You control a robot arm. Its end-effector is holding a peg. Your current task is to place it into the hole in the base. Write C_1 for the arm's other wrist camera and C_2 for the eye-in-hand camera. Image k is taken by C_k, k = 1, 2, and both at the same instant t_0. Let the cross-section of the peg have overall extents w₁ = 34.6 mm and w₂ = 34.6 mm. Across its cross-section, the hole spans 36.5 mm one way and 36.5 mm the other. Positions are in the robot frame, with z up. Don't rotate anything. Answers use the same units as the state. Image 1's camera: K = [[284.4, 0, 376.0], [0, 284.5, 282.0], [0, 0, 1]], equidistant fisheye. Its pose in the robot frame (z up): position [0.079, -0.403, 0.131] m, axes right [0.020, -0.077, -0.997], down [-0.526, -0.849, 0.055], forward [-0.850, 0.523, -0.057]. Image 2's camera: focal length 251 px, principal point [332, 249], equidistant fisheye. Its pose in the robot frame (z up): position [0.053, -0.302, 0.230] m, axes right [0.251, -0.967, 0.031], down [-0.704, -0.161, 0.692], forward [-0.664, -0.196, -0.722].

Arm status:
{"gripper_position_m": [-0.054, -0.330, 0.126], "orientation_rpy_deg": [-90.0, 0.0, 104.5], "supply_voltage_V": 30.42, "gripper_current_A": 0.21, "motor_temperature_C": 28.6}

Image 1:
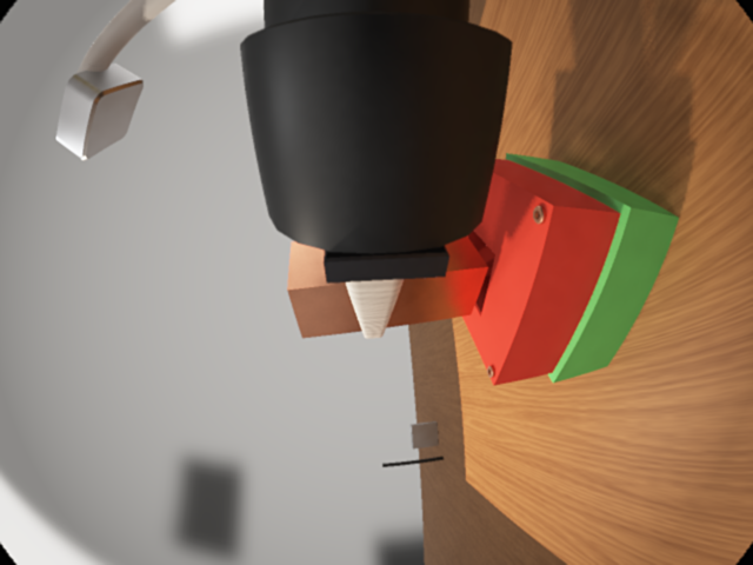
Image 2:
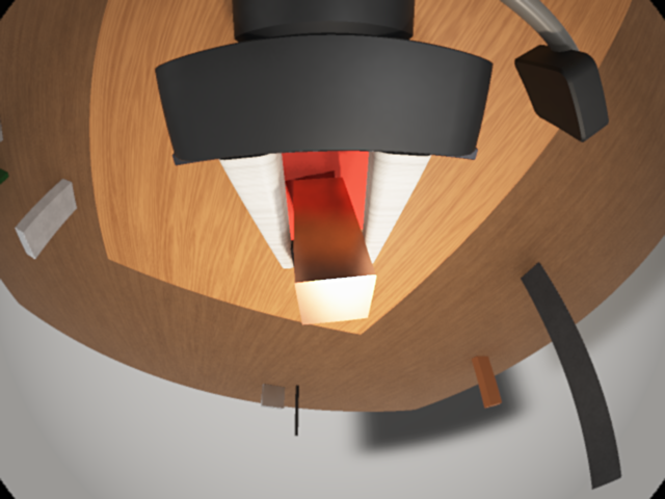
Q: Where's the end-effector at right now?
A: [-0.054, -0.330, 0.126]
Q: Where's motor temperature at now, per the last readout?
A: 28.6 C
